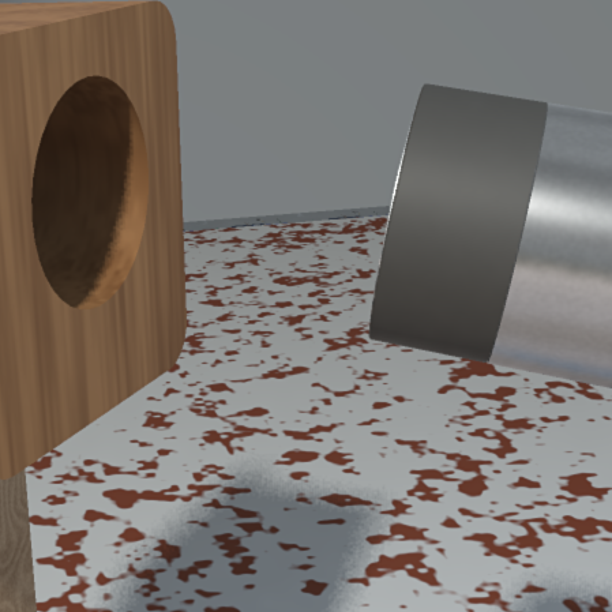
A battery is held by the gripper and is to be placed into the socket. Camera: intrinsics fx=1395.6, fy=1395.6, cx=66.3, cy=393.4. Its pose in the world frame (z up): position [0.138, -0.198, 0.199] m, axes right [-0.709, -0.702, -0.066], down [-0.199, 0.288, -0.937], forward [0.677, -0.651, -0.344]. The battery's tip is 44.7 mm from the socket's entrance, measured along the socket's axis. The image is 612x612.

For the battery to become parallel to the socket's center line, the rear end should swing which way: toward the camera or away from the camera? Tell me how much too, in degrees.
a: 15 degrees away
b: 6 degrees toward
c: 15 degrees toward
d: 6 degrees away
c
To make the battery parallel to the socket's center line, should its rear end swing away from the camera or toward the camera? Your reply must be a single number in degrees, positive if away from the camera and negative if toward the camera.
-15
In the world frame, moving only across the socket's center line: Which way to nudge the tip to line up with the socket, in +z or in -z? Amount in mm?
0 mm
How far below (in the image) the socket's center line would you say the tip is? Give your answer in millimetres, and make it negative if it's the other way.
0
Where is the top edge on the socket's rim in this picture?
(101, 76)
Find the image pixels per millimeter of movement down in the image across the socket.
7.0
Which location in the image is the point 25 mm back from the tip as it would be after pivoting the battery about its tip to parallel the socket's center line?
(599, 225)
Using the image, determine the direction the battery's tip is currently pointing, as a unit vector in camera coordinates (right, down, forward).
[-0.95, -0.21, 0.24]
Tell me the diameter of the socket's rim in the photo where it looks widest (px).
234 px
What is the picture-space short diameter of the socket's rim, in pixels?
115 px
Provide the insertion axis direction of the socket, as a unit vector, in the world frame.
[0.97, 0.24, 0.00]
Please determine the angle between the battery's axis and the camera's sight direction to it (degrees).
87 degrees
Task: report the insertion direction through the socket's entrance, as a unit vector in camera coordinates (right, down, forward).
[-0.85, -0.13, 0.50]
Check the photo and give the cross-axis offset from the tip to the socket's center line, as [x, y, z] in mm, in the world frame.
[0.0, 0.0, 0.0]
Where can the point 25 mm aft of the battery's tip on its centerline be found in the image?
(597, 249)
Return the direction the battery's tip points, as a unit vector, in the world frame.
[0.88, 0.45, 0.18]
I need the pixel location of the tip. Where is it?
(395, 213)
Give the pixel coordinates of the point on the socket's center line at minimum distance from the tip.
(395, 212)
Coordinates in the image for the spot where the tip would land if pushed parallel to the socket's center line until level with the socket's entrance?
(94, 194)
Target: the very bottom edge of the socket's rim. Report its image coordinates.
(86, 309)
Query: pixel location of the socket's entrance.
(94, 194)
